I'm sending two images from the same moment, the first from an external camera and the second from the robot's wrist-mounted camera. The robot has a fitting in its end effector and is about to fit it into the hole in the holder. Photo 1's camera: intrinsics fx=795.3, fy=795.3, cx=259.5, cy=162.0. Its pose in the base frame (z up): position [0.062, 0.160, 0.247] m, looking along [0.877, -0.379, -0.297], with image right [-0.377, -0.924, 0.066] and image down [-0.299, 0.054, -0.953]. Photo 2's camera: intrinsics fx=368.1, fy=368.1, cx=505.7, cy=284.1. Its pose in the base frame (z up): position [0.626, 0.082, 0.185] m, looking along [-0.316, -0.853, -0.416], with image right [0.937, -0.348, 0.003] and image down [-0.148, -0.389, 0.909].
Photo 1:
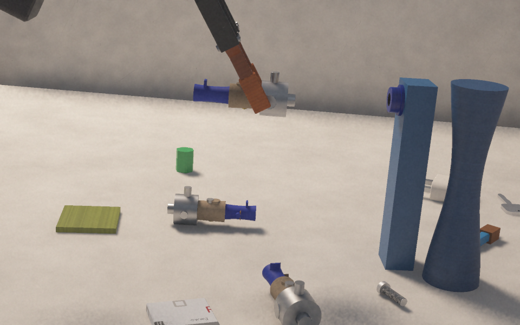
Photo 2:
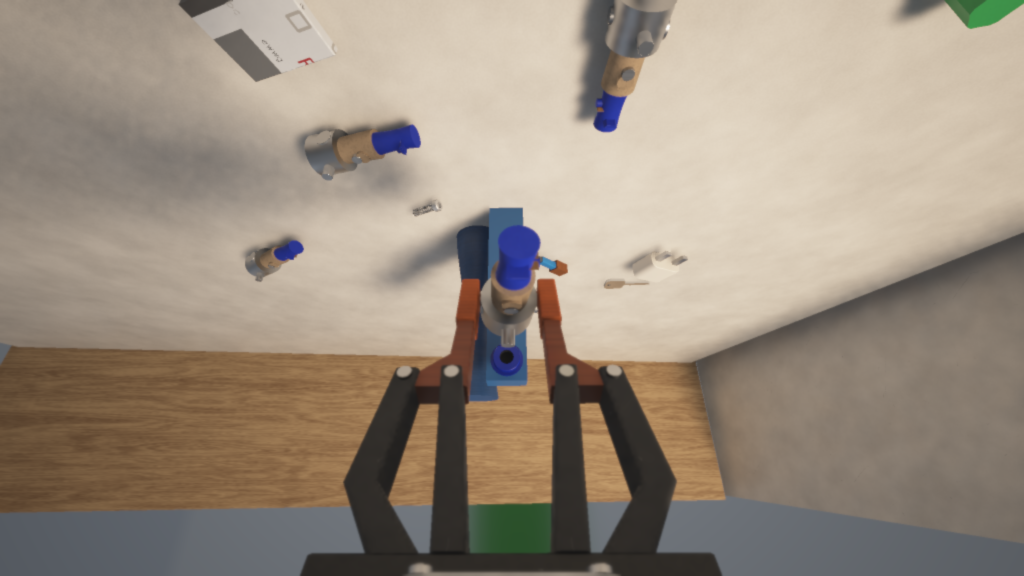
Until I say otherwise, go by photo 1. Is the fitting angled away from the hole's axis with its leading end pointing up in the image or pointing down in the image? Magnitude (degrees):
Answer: down, 1°
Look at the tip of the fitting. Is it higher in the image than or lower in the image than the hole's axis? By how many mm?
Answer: lower, 4.4 mm
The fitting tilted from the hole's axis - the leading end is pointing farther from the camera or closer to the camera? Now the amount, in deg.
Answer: closer, 4°
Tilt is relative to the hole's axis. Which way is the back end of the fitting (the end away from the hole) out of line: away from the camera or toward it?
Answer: Away from the camera
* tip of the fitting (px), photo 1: (295,100)
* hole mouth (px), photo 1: (389,99)
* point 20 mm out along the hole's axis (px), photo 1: (361,98)
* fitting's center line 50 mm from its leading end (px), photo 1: (225,95)
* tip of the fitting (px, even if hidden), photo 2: (505,315)
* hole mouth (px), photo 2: (506,356)
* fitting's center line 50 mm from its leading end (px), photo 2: (513,272)
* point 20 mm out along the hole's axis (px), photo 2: (506,349)
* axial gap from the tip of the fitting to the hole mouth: 67.6 mm
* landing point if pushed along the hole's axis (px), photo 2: (506,350)
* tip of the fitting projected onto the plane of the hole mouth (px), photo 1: (388,105)
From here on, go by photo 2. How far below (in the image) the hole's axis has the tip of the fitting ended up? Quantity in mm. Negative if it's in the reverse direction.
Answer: -4.5
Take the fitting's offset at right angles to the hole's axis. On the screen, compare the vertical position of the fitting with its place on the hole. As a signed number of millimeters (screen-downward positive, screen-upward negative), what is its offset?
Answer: -4.5 mm
